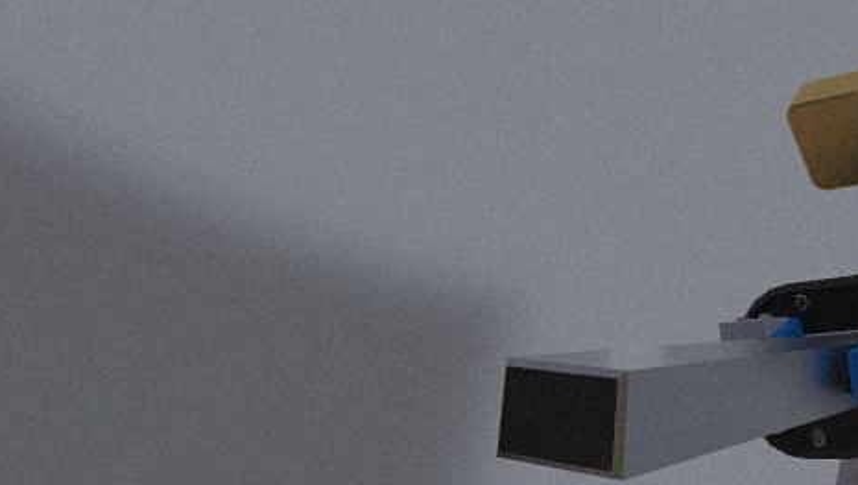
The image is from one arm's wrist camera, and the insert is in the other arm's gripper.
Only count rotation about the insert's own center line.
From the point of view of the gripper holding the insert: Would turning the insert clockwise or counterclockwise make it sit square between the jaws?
clockwise
